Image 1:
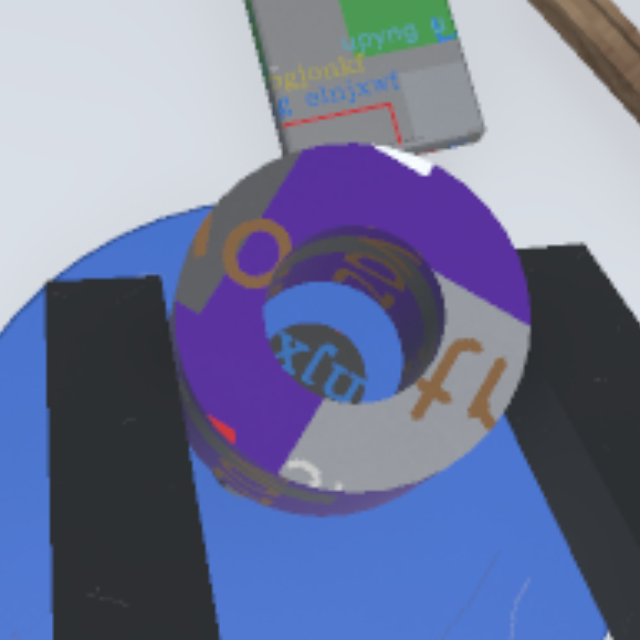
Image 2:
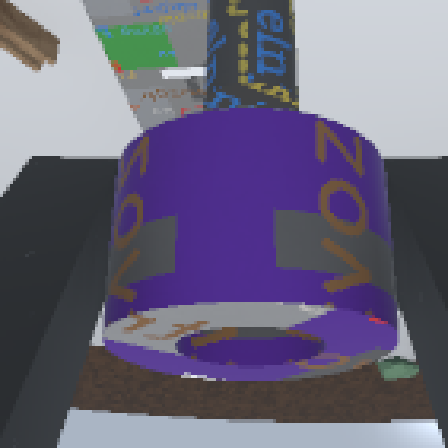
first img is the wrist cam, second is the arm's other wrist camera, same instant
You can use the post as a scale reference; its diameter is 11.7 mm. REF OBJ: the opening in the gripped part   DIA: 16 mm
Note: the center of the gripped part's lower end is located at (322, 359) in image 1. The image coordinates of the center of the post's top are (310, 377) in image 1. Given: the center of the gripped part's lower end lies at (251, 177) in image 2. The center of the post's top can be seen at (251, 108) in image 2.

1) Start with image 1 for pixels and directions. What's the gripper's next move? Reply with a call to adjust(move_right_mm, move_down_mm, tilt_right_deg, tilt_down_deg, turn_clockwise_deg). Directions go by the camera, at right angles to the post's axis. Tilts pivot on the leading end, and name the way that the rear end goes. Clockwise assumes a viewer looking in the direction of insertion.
adjust(0.0, 0.0, 0, 0, 0)
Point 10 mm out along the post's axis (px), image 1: (323, 359)
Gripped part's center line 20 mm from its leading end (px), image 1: (354, 315)
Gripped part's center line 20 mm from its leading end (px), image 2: (250, 340)
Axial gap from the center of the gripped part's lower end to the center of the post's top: 10 mm
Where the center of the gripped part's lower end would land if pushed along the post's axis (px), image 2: (251, 108)
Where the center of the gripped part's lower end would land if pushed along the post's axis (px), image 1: (310, 377)
